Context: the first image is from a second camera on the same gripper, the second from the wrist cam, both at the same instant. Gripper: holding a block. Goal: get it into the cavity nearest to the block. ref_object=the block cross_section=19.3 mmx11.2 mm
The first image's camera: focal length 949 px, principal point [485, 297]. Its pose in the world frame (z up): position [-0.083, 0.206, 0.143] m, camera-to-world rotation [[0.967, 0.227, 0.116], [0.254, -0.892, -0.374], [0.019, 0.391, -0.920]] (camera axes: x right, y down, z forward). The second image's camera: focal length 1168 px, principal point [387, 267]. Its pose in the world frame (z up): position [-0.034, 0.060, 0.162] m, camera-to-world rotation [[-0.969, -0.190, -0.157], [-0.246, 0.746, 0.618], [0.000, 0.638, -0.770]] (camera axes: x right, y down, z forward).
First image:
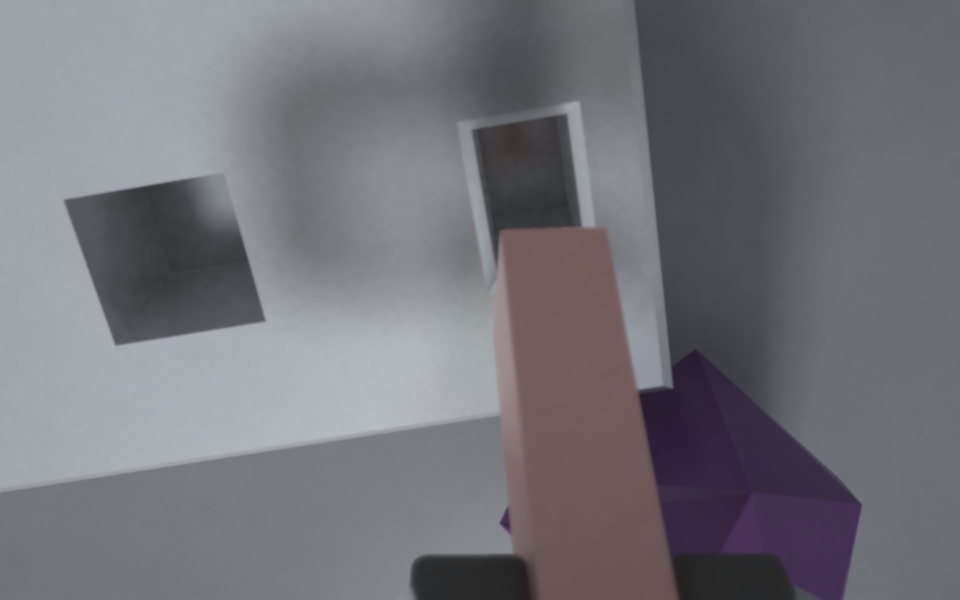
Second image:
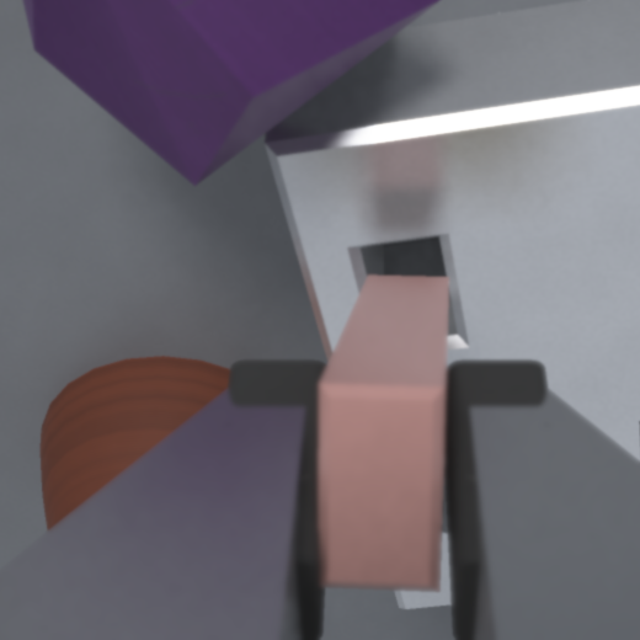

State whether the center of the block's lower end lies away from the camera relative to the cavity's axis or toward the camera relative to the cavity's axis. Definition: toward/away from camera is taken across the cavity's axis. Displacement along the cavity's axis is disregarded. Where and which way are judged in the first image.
away
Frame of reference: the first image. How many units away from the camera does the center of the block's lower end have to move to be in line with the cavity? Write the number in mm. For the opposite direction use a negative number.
-5
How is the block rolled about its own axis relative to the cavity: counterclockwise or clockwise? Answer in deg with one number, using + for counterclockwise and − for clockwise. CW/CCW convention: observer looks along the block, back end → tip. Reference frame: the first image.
-9.9
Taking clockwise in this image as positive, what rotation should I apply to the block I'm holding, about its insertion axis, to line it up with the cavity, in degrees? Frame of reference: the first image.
-9.9°
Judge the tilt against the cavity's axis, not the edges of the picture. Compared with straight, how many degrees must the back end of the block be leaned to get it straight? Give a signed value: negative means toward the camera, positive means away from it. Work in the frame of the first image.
-30.4°
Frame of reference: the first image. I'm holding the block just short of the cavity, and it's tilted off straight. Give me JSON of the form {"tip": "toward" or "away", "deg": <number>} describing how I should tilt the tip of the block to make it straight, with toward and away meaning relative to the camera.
{"tip": "away", "deg": 30.4}
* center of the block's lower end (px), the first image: [544, 278]
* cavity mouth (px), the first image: [531, 202]
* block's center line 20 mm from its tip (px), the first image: [566, 434]
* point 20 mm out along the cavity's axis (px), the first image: [543, 258]
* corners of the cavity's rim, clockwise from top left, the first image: [471, 132], [568, 116], [588, 267], [497, 282]
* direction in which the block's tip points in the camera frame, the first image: [-0.07, -0.80, 0.59]
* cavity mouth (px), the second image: [410, 299]
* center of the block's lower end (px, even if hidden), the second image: [407, 342]
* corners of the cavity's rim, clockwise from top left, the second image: [359, 254], [439, 243], [458, 341], [383, 350]
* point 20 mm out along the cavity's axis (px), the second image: [412, 393]
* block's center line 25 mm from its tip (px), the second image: [398, 389]
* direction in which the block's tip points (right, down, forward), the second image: [0.06, -0.16, 0.99]
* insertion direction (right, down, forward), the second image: [0.00, -0.64, 0.77]
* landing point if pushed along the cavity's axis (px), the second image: [406, 276]
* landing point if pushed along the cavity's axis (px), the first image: [536, 236]
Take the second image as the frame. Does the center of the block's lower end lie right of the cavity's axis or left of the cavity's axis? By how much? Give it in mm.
1 mm left
